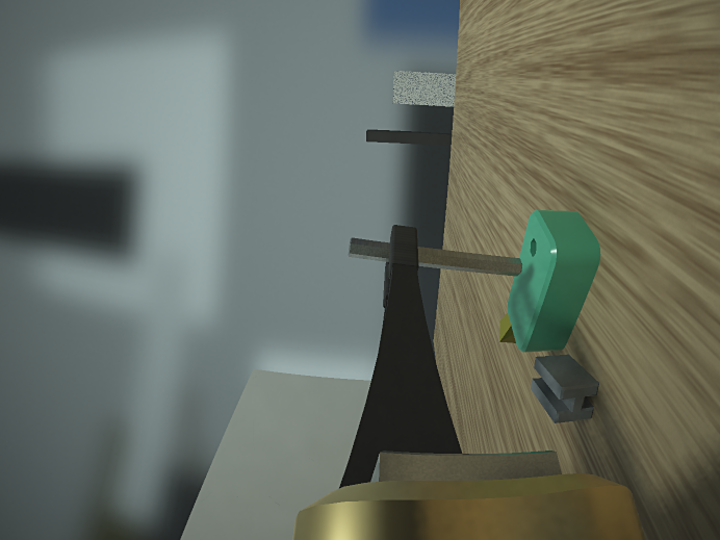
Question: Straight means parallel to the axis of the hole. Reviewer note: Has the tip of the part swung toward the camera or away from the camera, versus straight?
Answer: The tip has swung 4° away from the camera.
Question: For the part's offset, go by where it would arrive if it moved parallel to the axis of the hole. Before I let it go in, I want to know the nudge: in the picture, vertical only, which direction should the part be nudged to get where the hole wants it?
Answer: Up
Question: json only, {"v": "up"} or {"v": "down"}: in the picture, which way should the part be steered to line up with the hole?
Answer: {"v": "up"}
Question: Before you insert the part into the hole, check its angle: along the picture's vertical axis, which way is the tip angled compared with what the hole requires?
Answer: Down
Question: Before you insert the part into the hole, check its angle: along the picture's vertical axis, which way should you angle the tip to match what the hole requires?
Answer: Up
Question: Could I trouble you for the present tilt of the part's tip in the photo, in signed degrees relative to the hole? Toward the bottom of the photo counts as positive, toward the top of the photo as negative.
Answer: +5°
